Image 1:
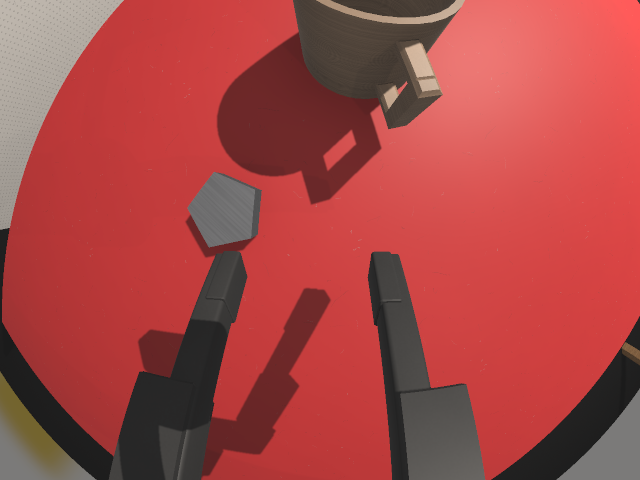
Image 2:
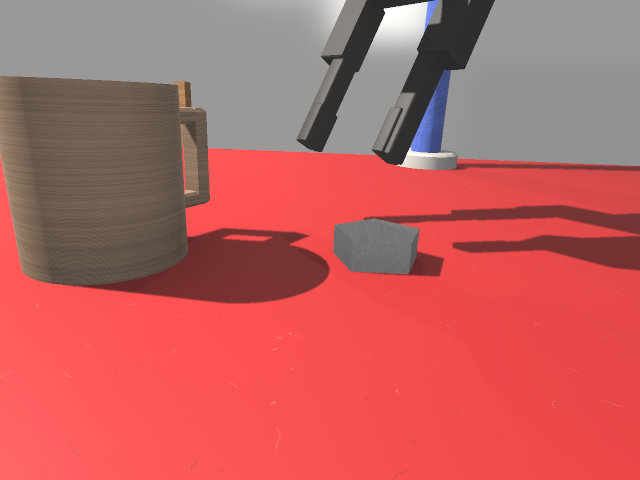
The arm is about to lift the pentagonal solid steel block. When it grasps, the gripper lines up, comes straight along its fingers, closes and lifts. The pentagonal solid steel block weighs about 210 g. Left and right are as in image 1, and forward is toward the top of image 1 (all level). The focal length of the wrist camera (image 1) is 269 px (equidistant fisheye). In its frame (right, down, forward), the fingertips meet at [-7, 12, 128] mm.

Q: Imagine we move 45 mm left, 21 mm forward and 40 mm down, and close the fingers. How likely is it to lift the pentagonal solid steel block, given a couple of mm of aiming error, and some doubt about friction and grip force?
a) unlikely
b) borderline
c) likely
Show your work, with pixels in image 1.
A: Open fingertips: [197, 217] and [286, 216]
Their height above the table: 14 mm
Way in: a finger hits the pentagonal solid steel block at [194, 220].
Answer: a
